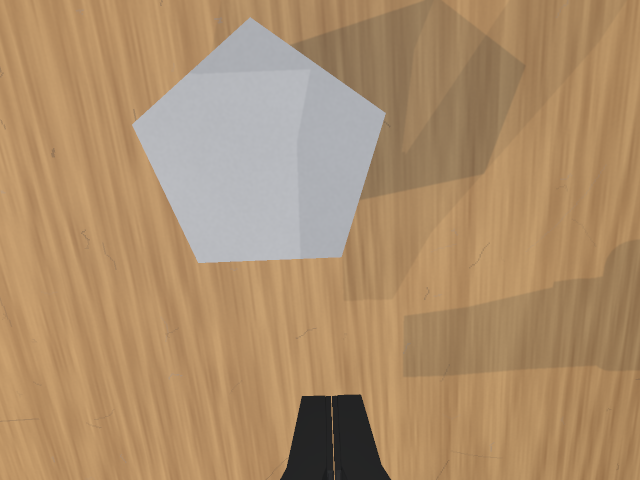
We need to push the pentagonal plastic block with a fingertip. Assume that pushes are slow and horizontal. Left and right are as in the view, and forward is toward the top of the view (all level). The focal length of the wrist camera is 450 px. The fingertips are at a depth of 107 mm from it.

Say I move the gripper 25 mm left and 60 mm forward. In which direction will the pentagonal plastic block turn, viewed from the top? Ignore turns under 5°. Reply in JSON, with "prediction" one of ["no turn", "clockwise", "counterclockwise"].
{"prediction": "clockwise"}
